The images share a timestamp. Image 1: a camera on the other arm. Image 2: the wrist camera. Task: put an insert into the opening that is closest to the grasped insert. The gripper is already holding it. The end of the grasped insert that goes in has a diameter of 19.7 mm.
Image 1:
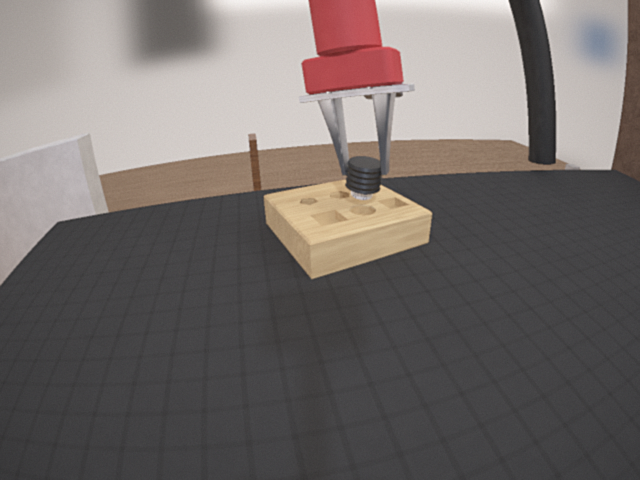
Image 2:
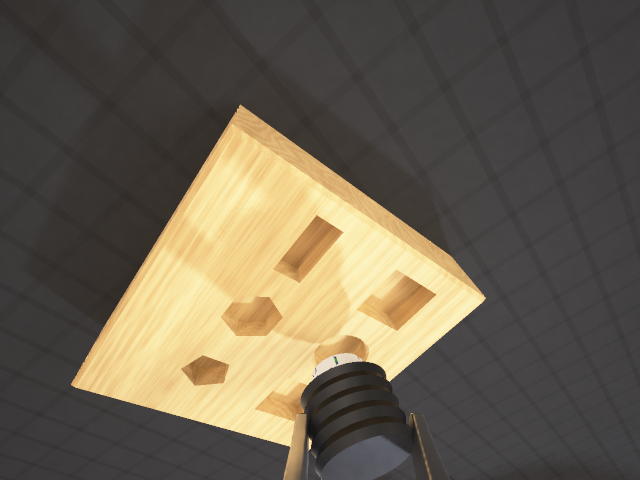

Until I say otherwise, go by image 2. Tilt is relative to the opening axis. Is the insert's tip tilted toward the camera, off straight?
Yes.
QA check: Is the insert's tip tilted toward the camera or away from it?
The tip is tilted 4° toward the camera.
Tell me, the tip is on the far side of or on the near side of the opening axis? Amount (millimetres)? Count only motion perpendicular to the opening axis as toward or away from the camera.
6.6 mm to the near side
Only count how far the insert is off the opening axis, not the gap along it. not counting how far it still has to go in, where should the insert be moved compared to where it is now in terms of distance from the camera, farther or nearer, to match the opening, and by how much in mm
farther, 6.6 mm
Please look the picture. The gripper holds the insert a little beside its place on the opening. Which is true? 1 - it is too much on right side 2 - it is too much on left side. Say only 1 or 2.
2
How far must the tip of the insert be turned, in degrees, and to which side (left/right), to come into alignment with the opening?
7 degrees, right
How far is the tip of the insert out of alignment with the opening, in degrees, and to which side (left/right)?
7 degrees, left
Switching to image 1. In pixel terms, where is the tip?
[361, 194]
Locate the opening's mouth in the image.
[362, 209]
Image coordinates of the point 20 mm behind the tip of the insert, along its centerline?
[364, 174]
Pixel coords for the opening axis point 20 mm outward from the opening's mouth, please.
[363, 188]
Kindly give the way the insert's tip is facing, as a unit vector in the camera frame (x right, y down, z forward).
[-0.06, 0.82, 0.57]
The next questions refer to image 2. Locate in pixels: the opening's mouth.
[340, 355]
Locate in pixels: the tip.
[337, 370]
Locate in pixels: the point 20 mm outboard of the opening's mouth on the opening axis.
[350, 401]
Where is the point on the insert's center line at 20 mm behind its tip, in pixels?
[355, 423]
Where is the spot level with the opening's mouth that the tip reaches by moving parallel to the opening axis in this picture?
[332, 346]
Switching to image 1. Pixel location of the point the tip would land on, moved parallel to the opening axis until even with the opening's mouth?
[361, 206]
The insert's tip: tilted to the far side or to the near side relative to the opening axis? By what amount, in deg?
6° to the far side
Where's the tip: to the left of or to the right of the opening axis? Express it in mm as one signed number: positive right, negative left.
-1.2
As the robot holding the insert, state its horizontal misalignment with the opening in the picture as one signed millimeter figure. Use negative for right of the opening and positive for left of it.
+1.2 mm
